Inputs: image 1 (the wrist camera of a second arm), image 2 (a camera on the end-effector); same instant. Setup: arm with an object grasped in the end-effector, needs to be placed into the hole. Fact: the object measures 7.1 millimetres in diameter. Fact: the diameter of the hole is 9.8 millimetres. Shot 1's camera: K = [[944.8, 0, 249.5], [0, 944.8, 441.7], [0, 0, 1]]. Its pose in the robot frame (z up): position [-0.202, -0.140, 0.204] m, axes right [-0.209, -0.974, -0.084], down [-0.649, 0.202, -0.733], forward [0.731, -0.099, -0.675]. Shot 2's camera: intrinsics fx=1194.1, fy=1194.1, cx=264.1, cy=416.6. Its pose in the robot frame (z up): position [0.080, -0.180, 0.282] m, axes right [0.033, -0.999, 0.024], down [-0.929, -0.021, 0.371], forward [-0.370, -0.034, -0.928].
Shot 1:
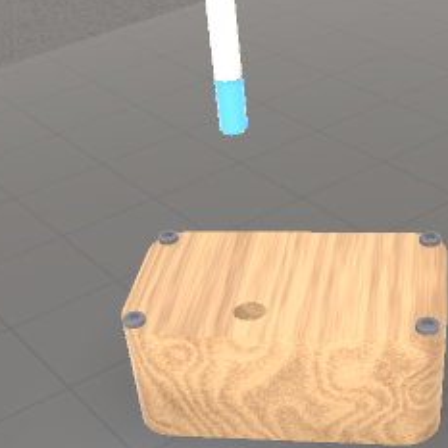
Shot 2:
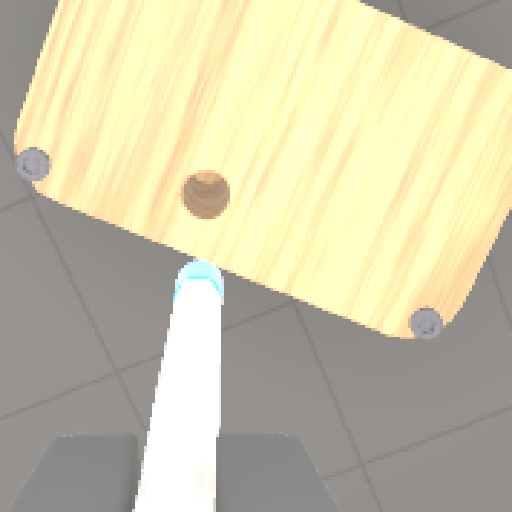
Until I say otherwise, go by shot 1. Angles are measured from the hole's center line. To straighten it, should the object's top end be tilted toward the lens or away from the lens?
Toward the lens, 3.5 degrees.

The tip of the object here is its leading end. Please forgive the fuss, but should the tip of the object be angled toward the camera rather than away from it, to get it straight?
No

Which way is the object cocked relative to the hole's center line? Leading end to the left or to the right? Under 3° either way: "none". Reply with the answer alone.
none
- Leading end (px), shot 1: [234, 131]
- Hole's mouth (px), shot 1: [249, 310]
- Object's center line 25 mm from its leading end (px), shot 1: [223, 30]
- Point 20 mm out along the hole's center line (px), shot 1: [243, 252]
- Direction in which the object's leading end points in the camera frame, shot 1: [0.09, 0.77, 0.63]
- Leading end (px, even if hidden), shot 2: [200, 281]
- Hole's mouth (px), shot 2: [206, 195]
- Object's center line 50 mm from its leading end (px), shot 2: [190, 367]
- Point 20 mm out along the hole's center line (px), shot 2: [204, 216]
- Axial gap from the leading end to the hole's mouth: 57 mm
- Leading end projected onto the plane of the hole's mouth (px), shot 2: [207, 206]
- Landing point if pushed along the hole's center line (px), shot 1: [252, 314]
